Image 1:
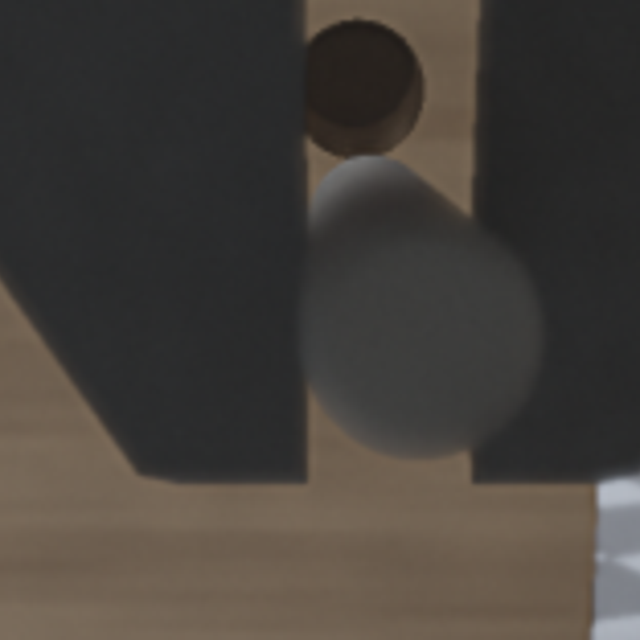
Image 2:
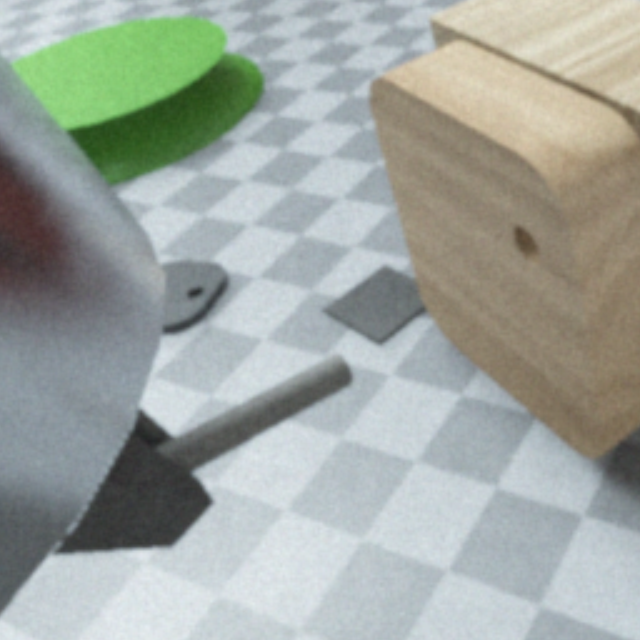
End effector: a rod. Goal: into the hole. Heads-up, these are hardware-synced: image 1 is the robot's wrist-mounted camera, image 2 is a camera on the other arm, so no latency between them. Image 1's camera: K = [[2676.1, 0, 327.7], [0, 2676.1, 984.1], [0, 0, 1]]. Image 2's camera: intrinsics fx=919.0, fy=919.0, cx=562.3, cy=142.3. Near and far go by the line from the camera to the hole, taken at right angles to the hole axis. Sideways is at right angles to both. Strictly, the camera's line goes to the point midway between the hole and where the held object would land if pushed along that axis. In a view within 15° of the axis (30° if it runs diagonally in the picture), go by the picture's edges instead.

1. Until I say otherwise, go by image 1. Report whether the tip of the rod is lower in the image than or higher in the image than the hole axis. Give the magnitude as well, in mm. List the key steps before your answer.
Tip at (371, 222), hole at (357, 90)
Gap along the axis ≈ 31.8 mm
Pushed straight in, it lands at (360, 131)
Its miss has a component of 41.0 px toward the bottom of the picture
Scale that way ≈ 21.89 px/mm
Offset = 41.0 / 21.89 = 1.9 mm
Answer: lower, 1.9 mm
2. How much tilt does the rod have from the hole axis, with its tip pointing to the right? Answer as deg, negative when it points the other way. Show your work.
Tip at (371, 222)
30 mm back along its center line: (394, 277)
If it were straight, that would be at (389, 375)
The difference has a component of 4.3 px to the right
At about 37.55 px/mm, that's 4.3 / 37.55 = 0.1 mm
Its tail end leans asin(0.1 / 30) = 0° that way
Answer: 0
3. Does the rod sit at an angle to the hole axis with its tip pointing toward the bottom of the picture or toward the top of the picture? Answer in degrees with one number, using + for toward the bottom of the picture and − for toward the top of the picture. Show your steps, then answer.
Tip at (371, 222)
30 mm back along its center line: (394, 277)
If it were straight, that would be at (389, 375)
The difference has a component of 97.5 px toward the top of the picture
At about 38.12 px/mm, that's 97.5 / 38.12 = 2.6 mm
Its tail end leans asin(2.6 / 30) = 5° that way, so its tip points toward the bottom of the picture
Answer: 5
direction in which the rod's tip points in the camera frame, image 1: [-0.01, -0.32, 0.95]
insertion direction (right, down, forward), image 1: [0.00, -0.40, 0.92]
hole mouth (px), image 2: (526, 244)
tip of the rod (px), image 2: (345, 368)
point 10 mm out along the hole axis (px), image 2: (473, 277)
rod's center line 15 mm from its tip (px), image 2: (239, 425)
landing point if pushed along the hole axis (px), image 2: (528, 255)
